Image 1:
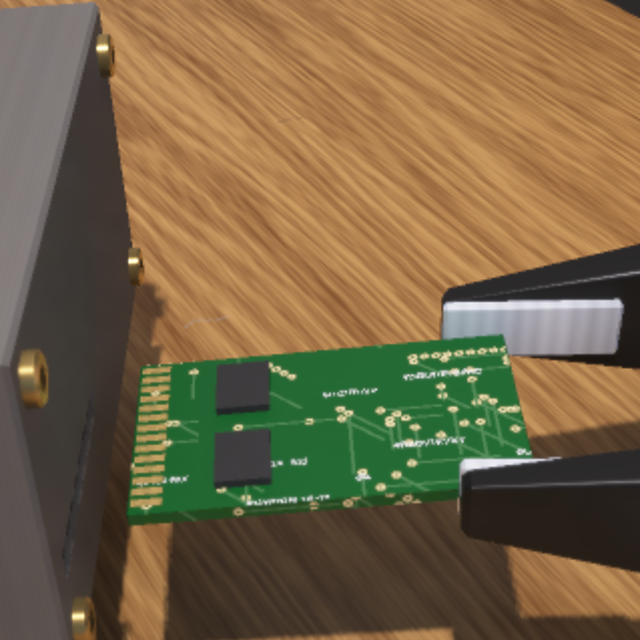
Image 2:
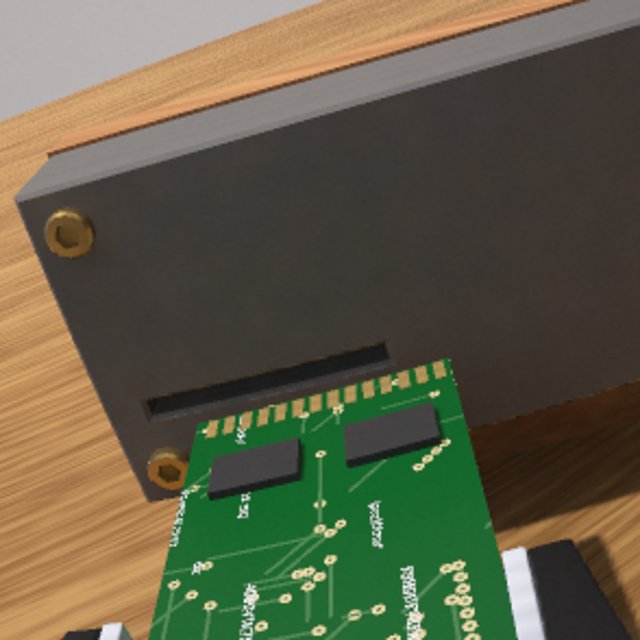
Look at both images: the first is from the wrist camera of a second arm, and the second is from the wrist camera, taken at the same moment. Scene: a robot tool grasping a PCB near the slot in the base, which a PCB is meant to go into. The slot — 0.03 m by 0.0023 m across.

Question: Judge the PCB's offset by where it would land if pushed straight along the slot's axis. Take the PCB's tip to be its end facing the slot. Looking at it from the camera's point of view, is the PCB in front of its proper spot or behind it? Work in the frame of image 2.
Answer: front
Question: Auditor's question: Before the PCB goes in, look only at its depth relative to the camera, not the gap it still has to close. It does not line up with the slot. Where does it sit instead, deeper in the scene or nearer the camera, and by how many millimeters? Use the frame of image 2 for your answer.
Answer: Nearer the camera, 2.3 mm
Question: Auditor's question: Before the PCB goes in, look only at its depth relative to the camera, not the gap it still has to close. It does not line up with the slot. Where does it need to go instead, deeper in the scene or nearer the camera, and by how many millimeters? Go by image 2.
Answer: Deeper in the scene, 2.3 mm
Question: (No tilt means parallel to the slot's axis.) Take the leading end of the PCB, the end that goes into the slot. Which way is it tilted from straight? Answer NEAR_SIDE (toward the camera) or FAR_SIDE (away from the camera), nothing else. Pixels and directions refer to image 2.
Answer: FAR_SIDE
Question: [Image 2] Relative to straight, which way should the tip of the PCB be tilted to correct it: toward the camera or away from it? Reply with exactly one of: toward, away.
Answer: toward
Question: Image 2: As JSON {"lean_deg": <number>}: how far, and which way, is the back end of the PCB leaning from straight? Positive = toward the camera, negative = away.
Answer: {"lean_deg": 2.0}
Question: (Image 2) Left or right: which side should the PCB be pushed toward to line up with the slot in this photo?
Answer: left
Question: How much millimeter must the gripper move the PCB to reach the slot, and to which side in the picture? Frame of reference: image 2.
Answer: 6.8 mm to the left
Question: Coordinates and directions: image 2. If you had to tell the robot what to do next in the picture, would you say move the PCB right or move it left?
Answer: I'd say move it left.
